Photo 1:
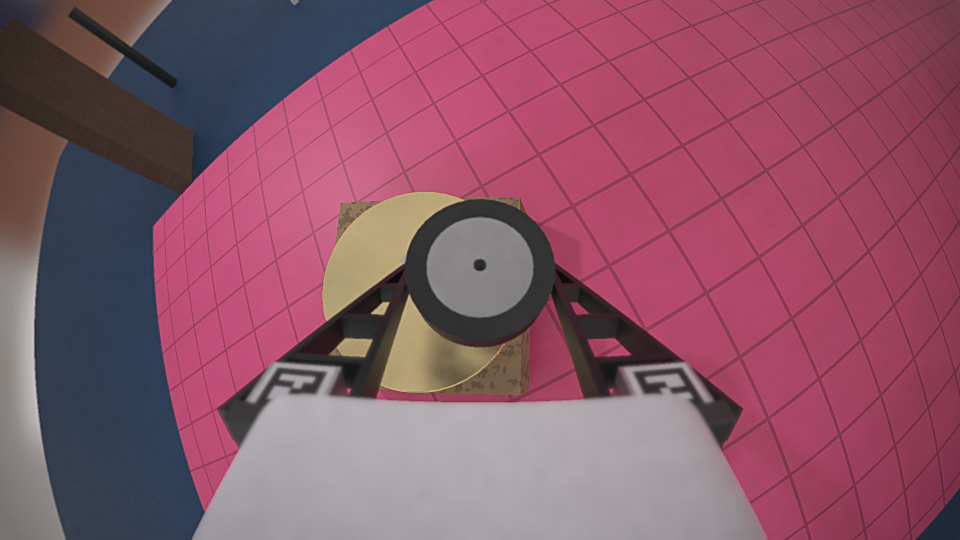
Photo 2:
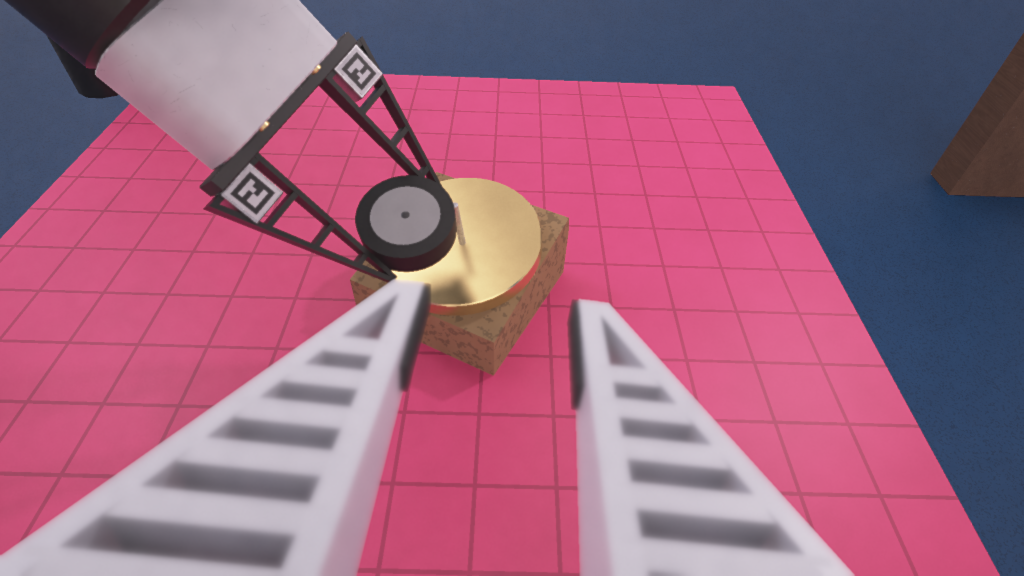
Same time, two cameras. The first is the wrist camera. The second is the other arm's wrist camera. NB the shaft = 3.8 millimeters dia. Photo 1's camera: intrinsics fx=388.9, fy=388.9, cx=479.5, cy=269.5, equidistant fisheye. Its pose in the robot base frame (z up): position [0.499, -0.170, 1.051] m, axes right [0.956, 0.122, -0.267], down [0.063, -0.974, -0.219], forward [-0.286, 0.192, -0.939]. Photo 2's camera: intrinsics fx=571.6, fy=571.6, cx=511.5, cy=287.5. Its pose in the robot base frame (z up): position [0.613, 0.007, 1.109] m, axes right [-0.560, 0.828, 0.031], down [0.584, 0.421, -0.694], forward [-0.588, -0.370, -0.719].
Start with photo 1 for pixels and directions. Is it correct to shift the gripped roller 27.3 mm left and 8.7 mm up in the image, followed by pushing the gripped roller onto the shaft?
Not yet. Swing the gripped roller's tail end 4° left and 7° down in the image, pivoting on its leading end. Then make that move, and slide it straight on.
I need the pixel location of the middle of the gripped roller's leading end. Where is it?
(479, 280)
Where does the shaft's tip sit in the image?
(405, 259)
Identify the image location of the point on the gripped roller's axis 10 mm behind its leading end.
(479, 269)
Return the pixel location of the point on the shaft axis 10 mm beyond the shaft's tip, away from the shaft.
(397, 252)
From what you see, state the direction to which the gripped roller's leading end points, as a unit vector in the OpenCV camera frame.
[0.00, 0.34, 0.94]
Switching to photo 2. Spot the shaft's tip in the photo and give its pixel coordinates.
(454, 204)
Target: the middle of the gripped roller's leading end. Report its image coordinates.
(409, 231)
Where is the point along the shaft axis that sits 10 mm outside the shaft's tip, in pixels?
(451, 190)
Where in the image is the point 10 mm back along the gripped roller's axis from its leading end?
(406, 220)
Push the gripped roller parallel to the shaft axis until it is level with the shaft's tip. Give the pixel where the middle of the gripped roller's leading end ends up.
(411, 236)
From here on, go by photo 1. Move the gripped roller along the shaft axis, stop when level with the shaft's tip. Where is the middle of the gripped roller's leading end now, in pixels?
(480, 282)
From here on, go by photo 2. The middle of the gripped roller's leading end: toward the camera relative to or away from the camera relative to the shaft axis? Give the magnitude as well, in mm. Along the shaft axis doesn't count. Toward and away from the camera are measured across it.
toward, 14.4 mm
